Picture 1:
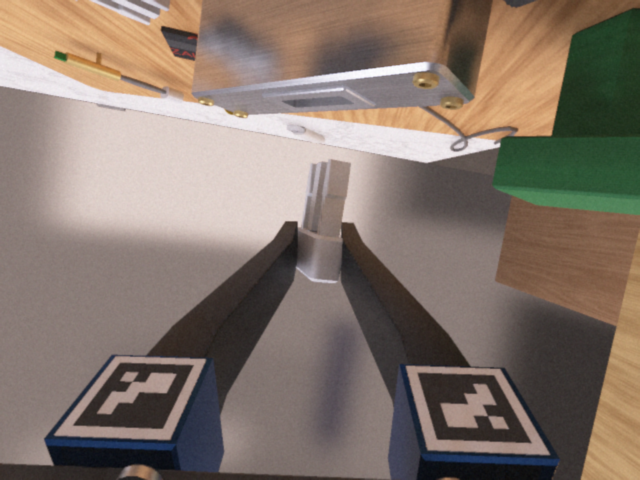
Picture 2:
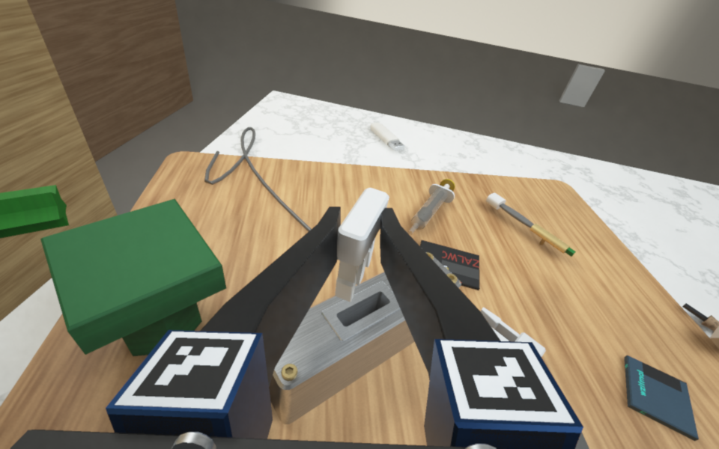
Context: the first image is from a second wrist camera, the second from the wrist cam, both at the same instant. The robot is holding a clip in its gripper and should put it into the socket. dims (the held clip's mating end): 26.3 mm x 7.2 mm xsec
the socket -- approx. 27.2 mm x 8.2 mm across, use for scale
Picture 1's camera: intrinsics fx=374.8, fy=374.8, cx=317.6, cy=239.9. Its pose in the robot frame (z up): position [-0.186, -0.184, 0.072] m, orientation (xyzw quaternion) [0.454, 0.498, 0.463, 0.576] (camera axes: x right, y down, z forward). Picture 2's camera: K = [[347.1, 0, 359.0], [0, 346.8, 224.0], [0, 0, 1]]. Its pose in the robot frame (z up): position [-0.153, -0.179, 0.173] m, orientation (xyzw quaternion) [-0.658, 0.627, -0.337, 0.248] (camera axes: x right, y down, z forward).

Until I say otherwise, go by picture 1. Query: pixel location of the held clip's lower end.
(329, 163)
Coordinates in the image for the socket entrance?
(316, 102)
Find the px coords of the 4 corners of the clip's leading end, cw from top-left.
(310, 163), (330, 158), (351, 163), (328, 166)
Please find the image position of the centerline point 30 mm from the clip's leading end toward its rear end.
(316, 248)
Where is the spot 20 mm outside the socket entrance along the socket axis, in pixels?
(307, 161)
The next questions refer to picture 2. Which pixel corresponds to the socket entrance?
(364, 308)
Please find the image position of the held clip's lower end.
(353, 279)
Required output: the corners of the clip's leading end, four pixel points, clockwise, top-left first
(355, 258), (369, 263), (350, 302), (334, 295)
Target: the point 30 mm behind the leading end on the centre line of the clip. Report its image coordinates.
(362, 227)
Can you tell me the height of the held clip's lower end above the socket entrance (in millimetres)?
19 mm
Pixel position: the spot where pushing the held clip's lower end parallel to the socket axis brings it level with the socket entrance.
(348, 305)
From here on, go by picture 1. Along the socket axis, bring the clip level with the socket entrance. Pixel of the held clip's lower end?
(338, 106)
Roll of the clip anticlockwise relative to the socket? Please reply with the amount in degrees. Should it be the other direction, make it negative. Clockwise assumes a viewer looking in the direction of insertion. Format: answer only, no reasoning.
33
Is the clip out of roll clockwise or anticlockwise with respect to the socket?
anticlockwise
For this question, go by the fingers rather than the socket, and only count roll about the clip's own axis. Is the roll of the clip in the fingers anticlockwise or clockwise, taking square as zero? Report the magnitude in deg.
clockwise, 19°
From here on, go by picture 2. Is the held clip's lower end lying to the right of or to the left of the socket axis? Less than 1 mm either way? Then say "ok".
left
